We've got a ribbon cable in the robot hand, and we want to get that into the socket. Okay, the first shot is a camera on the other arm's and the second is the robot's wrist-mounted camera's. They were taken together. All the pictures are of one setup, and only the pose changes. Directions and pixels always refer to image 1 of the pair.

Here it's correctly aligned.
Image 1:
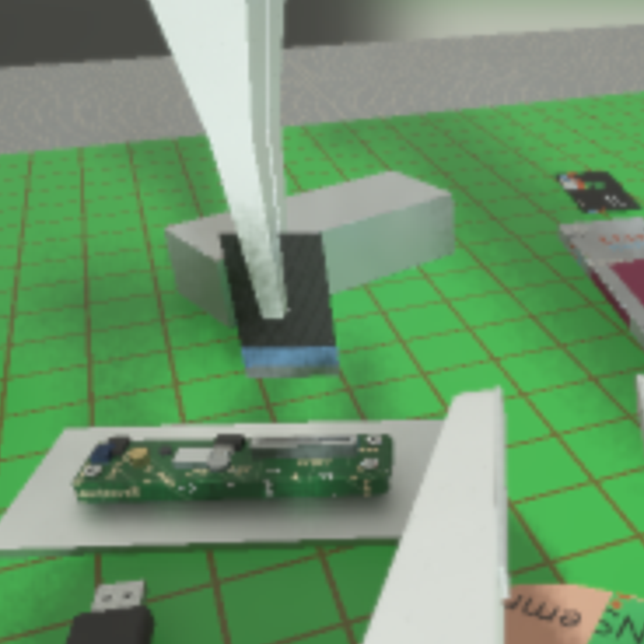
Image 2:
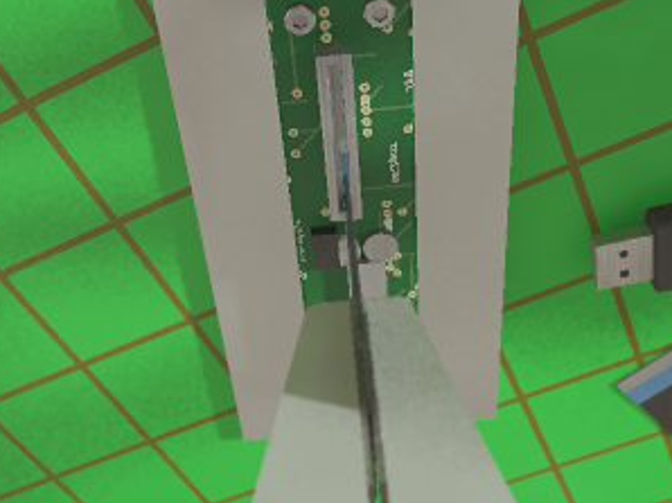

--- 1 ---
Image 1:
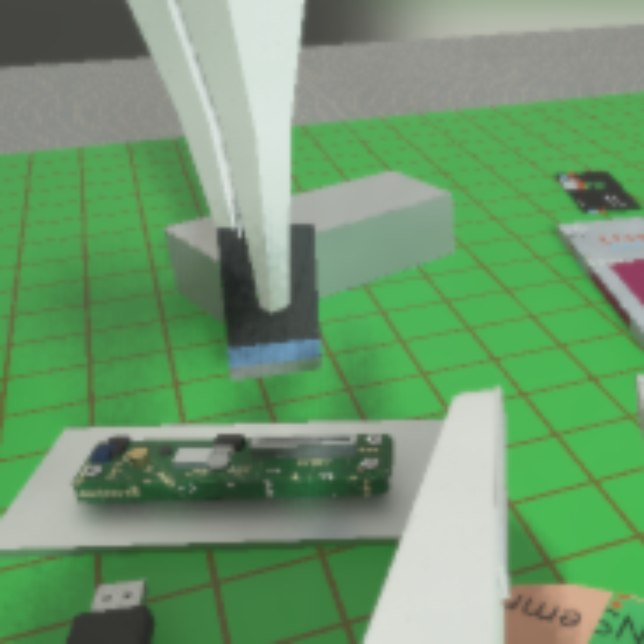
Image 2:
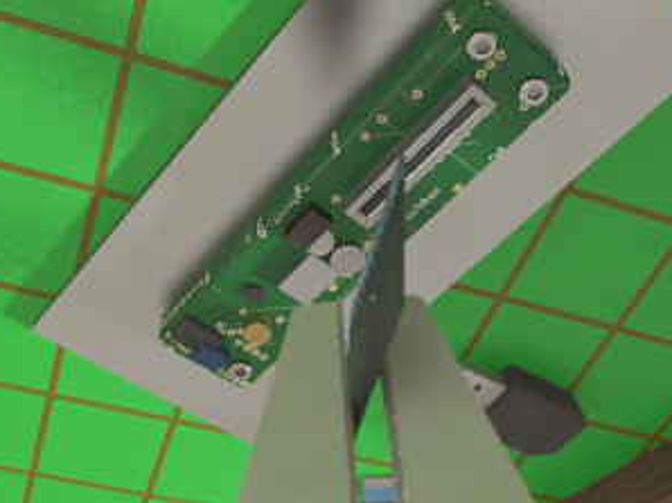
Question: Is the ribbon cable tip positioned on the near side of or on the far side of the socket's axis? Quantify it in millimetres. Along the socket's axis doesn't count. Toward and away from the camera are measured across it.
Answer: Far side, 7.5 mm
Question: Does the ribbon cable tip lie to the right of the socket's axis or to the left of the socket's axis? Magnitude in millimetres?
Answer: Left, 4.7 mm
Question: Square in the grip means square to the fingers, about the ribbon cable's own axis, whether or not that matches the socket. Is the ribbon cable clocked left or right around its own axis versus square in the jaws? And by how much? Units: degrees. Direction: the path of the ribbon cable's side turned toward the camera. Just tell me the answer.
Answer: Left, 19.8°
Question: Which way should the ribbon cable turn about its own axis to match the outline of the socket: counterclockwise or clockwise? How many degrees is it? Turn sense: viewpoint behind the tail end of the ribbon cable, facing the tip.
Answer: Clockwise, 25.8°
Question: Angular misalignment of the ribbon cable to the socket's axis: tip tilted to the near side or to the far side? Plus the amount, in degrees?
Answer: Near side, 9.8°
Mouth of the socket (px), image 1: (304, 439)
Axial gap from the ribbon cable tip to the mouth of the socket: 20.5 mm

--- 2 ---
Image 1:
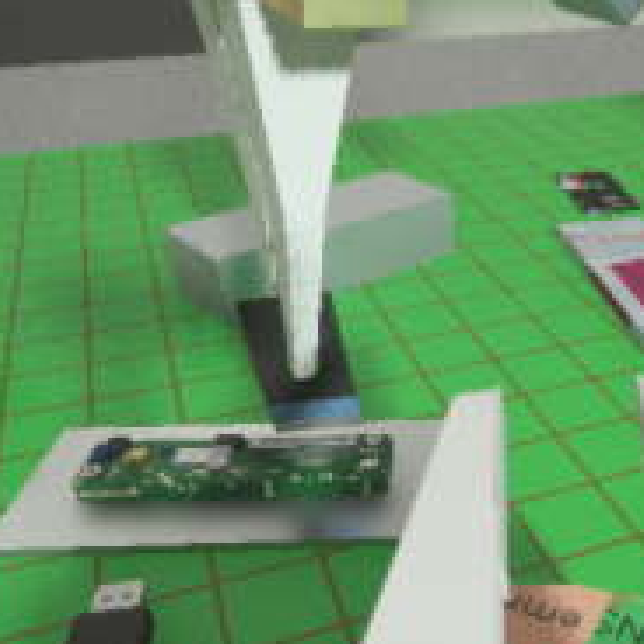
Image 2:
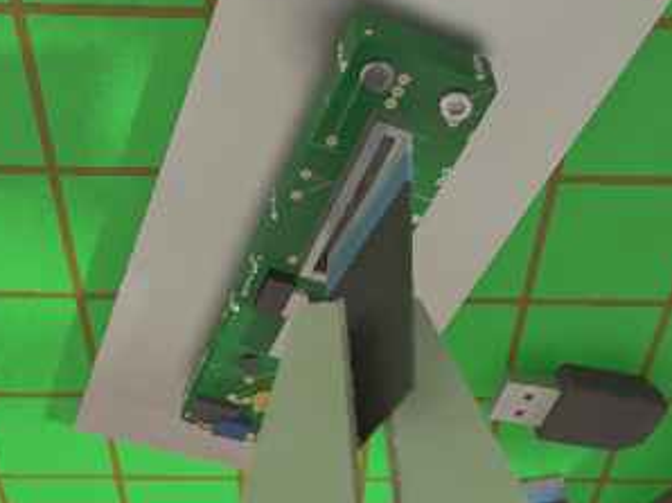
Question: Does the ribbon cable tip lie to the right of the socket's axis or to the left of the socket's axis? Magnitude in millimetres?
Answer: Right, 5.5 mm
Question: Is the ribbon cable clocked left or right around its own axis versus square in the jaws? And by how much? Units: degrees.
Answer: Left, 28.2°
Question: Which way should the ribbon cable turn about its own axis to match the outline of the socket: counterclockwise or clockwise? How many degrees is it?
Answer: Counterclockwise, 1.7°
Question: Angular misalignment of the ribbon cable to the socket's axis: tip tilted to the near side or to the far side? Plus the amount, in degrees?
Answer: Near side, 2.3°
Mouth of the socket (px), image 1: (304, 439)
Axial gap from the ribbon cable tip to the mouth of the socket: 4.3 mm

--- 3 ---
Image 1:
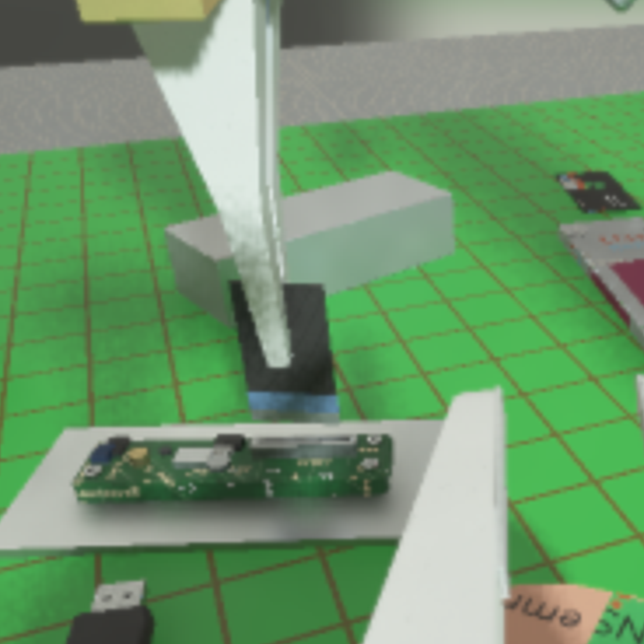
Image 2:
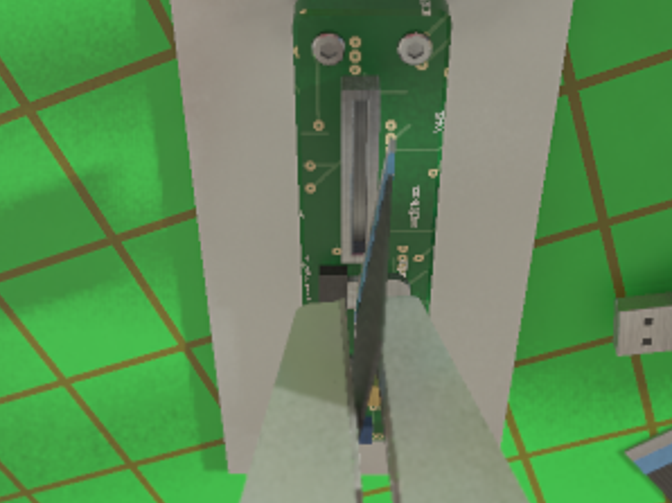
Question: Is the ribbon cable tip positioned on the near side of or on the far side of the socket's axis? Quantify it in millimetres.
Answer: Near side, 2.2 mm
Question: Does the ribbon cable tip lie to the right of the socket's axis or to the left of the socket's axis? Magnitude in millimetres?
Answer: Left, 1.5 mm
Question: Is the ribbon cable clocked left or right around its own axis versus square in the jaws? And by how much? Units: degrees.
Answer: Left, 13.1°
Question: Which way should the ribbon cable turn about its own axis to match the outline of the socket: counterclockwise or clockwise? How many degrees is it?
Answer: Counterclockwise, 9.0°
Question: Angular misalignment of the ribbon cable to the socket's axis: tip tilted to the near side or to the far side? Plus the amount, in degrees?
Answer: Near side, 3.5°
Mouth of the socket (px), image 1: (304, 439)
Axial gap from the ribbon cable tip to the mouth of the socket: 8.3 mm

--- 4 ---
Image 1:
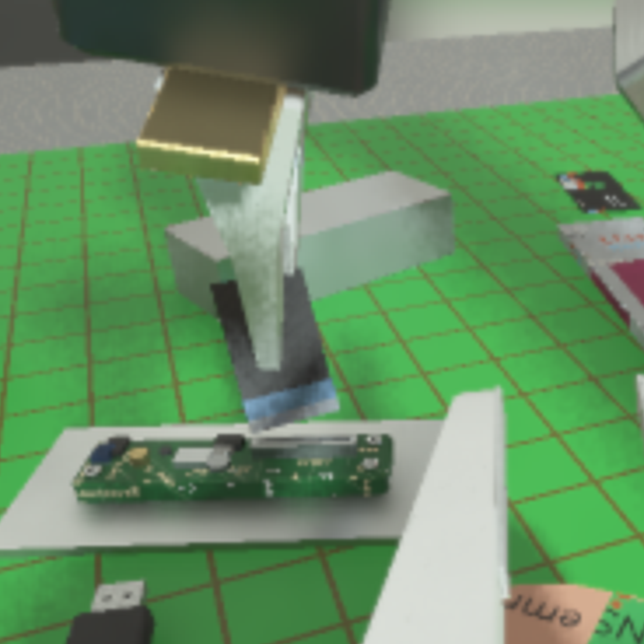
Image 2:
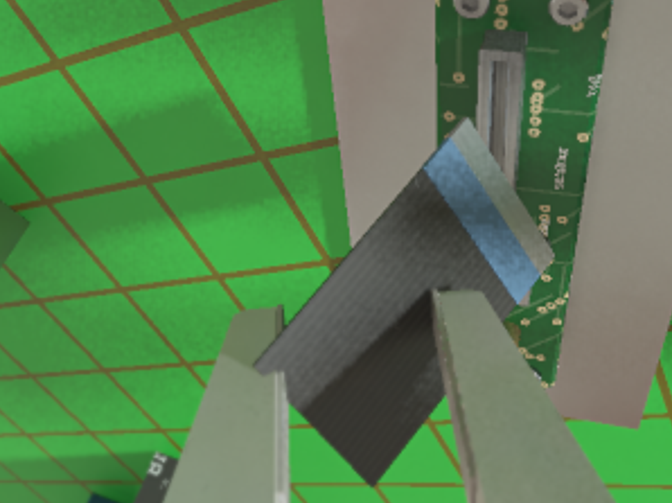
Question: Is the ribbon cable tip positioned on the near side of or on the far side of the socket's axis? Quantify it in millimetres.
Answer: Near side, 3.7 mm
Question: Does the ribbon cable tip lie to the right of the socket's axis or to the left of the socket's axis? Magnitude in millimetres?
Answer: Left, 1.2 mm
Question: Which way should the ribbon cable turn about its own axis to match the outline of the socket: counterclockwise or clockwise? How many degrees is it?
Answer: Clockwise, 30.8°
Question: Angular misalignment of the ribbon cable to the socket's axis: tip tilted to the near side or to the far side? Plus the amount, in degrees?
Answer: Near side, 27.4°
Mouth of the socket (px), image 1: (304, 439)
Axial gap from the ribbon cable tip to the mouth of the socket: 9.4 mm
